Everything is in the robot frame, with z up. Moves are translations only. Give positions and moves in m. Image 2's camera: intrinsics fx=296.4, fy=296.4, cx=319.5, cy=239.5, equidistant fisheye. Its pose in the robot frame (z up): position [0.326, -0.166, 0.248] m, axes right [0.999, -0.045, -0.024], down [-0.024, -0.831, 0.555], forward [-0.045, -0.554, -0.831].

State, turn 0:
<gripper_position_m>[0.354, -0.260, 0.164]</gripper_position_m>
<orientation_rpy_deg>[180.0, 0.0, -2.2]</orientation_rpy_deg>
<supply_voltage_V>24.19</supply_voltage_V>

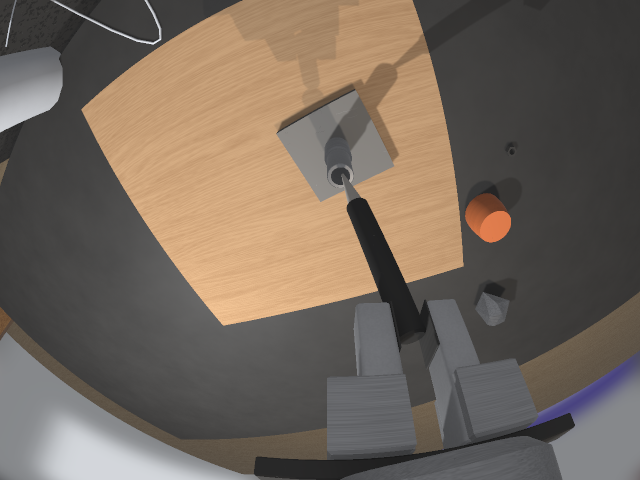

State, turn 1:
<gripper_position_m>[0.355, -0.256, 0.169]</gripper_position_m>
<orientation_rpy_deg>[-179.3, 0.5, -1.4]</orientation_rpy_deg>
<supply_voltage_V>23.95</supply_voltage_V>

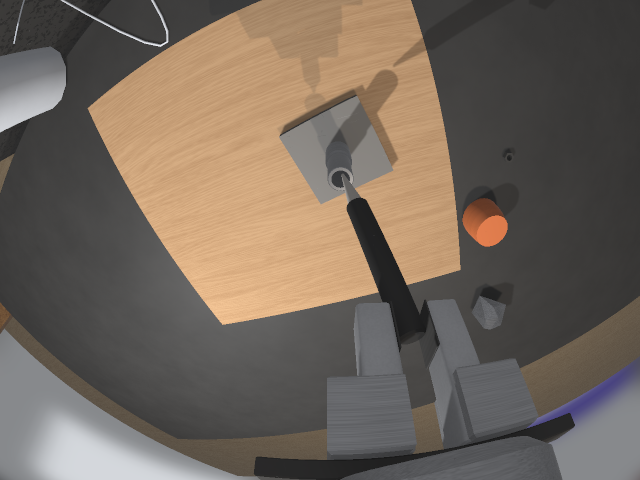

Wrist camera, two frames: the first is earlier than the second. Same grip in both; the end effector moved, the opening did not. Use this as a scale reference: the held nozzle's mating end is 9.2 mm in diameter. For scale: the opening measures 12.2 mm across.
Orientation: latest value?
[-179.3, 0.5, -1.4]
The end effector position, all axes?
[0.355, -0.256, 0.169]
